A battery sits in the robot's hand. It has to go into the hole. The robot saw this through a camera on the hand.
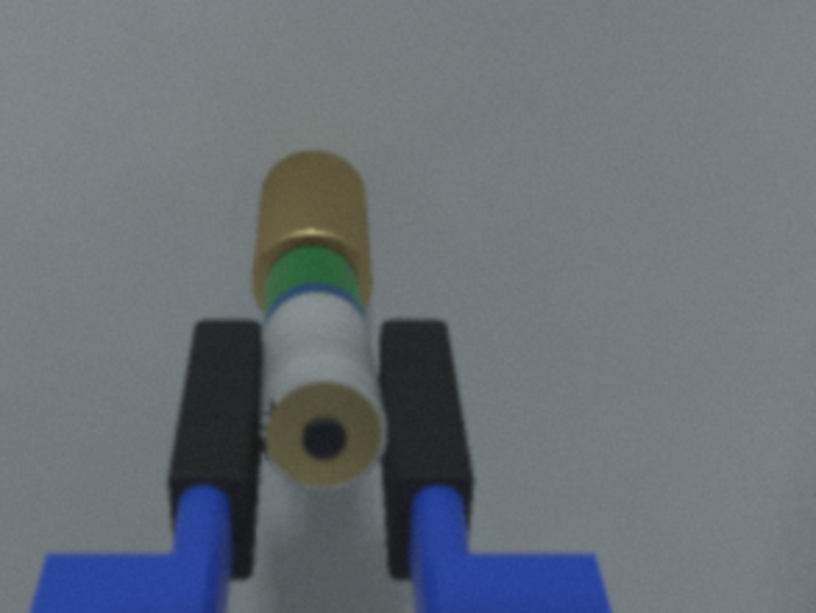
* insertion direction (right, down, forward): [0.00, -0.55, 0.84]
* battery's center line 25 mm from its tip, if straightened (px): (310, 385)
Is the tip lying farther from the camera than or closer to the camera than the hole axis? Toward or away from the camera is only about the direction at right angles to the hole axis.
closer
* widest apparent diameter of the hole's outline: 93 px
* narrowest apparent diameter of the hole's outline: 81 px
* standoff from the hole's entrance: 8.1 mm
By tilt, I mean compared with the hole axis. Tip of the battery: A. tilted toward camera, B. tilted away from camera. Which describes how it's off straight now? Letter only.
B
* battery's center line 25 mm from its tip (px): (316, 352)
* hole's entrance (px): (312, 285)
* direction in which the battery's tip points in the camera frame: [-0.03, -0.37, 0.93]
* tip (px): (311, 291)
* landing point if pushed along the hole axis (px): (311, 265)
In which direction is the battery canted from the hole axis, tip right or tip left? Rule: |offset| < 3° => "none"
none
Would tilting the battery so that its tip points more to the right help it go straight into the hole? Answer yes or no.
yes
